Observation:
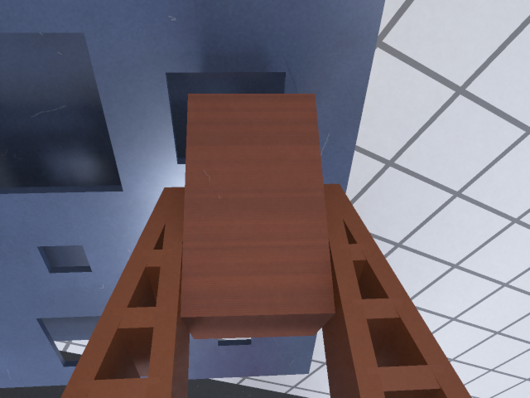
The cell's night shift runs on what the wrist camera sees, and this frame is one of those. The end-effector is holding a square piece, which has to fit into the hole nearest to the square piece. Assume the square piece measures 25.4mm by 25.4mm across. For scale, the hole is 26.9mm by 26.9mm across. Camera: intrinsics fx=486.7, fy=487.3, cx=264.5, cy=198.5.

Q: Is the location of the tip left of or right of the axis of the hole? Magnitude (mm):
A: right, 5 mm
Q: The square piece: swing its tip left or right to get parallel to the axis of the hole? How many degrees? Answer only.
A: left, 1.1°
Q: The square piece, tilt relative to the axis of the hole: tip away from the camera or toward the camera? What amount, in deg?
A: toward, 21.1°
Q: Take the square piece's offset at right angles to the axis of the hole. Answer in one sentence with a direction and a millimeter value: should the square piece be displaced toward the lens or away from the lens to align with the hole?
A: It should be displaced 5 mm away from the lens.
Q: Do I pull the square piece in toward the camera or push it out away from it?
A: Push it out away from the camera, 5 mm.
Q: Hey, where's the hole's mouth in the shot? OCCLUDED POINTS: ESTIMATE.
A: (227, 121)
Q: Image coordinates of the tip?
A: (250, 127)
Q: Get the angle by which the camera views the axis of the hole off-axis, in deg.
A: 36.1°
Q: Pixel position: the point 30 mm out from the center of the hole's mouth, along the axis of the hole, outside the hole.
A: (228, 210)
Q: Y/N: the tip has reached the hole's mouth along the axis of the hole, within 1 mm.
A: no
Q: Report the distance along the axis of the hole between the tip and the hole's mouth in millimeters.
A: 9 mm
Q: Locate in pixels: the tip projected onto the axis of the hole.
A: (227, 146)
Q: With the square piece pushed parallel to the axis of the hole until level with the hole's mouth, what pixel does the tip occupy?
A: (249, 103)
